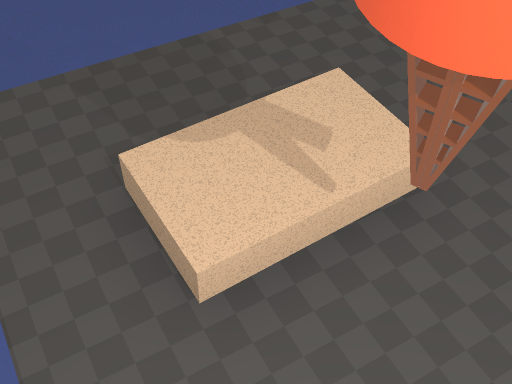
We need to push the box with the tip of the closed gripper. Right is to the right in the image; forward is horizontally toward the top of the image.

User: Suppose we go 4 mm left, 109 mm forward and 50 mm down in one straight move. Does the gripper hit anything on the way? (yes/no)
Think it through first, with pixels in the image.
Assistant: Path of the gripper's tip: (421, 182) to (356, 99)
Height above the table: 86 mm to 36 mm
Nothing is in the way.
Answer: no
